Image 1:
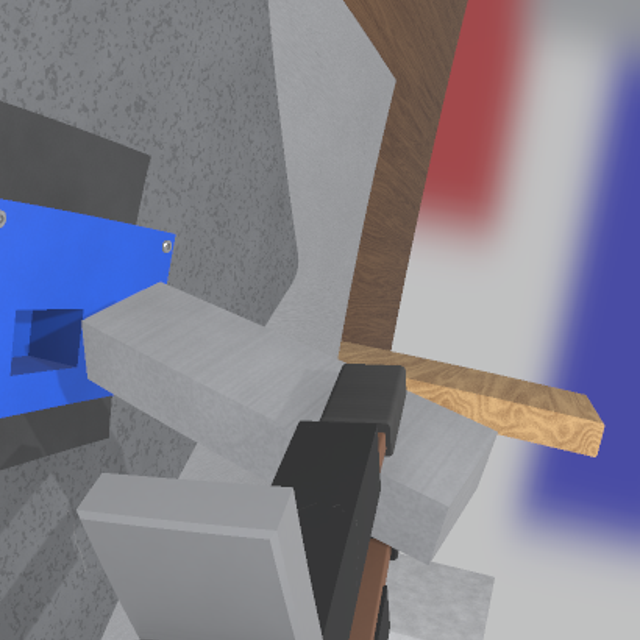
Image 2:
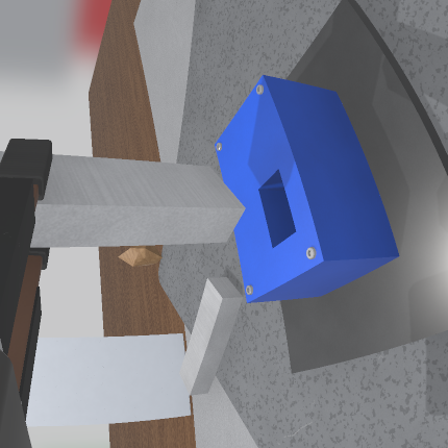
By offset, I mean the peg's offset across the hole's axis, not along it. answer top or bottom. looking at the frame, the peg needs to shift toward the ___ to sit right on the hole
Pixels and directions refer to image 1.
bottom
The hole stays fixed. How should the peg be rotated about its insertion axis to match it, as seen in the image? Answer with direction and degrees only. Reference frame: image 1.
clockwise 25 degrees
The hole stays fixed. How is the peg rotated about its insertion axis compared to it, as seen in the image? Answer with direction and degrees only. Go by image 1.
counterclockwise 25 degrees
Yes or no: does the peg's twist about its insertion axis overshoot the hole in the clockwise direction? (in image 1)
No
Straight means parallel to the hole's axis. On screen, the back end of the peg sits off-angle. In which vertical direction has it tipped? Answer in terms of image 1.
Down
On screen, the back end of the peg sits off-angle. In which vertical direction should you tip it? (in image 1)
Up
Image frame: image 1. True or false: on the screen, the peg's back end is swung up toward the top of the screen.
False
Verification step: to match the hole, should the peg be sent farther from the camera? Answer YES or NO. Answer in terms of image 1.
NO
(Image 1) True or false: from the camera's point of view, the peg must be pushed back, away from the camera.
False
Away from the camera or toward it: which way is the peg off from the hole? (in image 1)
away
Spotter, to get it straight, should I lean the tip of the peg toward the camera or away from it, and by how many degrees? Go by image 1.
Toward the camera, 5°
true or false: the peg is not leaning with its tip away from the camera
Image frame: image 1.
false
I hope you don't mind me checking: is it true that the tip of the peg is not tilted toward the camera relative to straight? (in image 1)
Yes
